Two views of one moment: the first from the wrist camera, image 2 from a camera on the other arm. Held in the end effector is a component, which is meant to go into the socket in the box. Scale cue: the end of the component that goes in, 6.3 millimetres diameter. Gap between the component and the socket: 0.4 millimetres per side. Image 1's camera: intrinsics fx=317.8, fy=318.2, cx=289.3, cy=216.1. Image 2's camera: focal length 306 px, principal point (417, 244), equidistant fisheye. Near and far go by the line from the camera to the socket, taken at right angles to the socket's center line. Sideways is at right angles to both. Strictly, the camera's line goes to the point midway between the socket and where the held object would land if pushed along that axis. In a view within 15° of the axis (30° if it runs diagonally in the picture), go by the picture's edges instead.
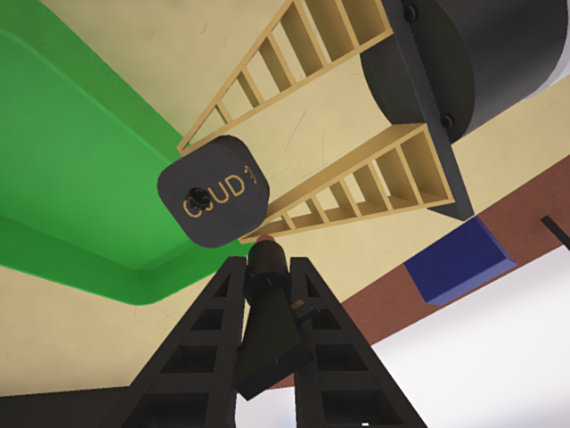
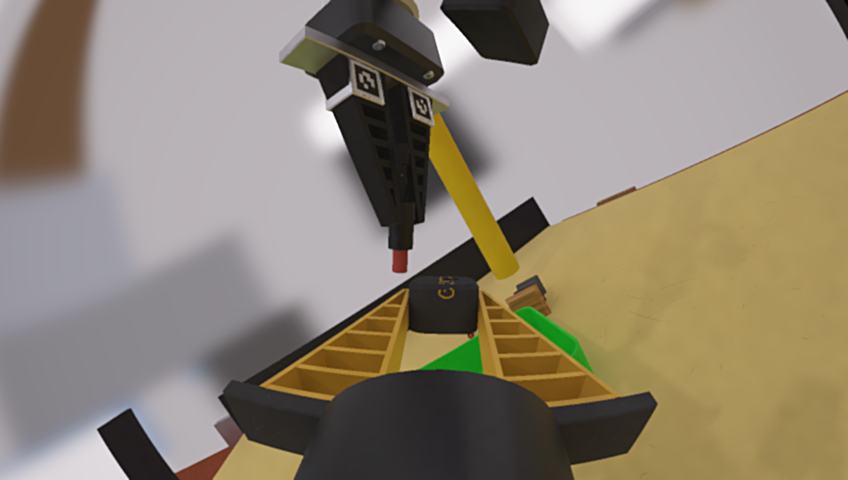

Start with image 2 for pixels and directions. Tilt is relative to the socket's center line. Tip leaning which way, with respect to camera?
Away from the camera.
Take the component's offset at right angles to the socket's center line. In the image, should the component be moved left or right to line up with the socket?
Right
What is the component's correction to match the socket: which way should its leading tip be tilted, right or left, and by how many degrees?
Right, 1.9 degrees
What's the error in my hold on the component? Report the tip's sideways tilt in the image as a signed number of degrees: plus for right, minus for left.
-1.9°
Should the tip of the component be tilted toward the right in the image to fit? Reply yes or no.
yes
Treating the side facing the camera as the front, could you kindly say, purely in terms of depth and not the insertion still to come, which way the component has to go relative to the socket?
Toward the back
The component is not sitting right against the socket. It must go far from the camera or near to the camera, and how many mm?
Far from the camera, by 10 mm.
